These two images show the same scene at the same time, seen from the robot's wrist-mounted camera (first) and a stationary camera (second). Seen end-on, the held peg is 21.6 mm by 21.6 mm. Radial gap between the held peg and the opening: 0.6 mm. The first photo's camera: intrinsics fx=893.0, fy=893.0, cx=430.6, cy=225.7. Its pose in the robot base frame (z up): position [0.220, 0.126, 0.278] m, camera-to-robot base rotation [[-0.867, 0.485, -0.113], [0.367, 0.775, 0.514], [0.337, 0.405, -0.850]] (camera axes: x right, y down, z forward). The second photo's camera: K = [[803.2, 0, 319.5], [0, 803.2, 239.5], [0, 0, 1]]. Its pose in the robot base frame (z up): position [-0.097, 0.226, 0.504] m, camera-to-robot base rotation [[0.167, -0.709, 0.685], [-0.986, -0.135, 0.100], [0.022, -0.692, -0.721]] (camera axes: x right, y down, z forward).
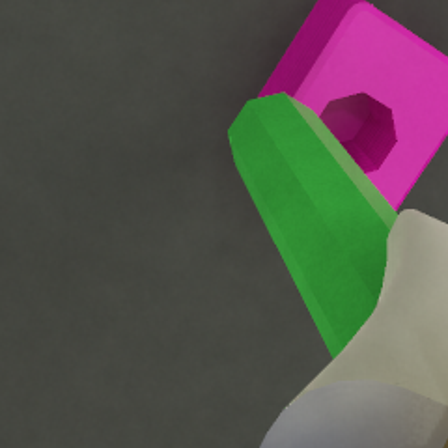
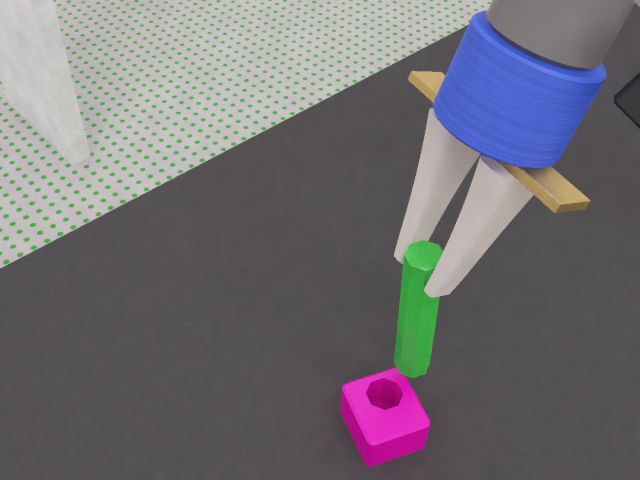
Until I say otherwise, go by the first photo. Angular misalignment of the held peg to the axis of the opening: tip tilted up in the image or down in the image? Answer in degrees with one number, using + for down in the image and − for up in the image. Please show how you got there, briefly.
Tip at [273, 135]
50 mm back along its center line: [327, 219]
If it were straight, that would be at [319, 215]
The difference has a component of 5.1 px down in the image
At about 4.51 px/mm, that's 5.1 / 4.51 = 1.1 mm
Its rear end leans asin(1.1 / 50) = 1° that way, so its tip points up in the image
=> -1

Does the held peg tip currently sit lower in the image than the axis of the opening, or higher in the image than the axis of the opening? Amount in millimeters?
higher, 6.4 mm

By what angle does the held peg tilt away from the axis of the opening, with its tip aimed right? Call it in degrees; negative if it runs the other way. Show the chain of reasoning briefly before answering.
Tip at [273, 135]
50 mm back along its center line: [327, 219]
If it were straight, that would be at [319, 215]
The difference has a component of 7.4 px right
At about 4.9 px/mm, that's 7.4 / 4.9 = 1.5 mm
Its rear end leans asin(1.5 / 50) = 2° that way, so its tip points left
=> -2
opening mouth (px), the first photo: [354, 136]
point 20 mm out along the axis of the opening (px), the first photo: [375, 161]
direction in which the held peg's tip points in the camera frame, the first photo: [-0.37, -0.42, 0.83]
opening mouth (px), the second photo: [384, 393]
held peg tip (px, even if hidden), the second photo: [411, 364]
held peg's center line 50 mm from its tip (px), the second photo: [417, 317]
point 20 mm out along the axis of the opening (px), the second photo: [386, 376]
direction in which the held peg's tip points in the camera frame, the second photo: [0.01, 0.68, 0.73]
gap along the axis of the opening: 10.3 mm
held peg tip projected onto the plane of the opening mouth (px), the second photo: [410, 373]
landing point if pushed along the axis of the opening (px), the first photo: [265, 123]

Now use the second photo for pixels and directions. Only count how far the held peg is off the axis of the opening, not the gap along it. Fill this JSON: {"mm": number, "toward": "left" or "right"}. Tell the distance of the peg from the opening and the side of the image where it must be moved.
{"mm": 14.4, "toward": "left"}

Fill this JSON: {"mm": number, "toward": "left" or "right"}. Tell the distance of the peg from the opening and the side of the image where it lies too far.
{"mm": 14.4, "toward": "right"}
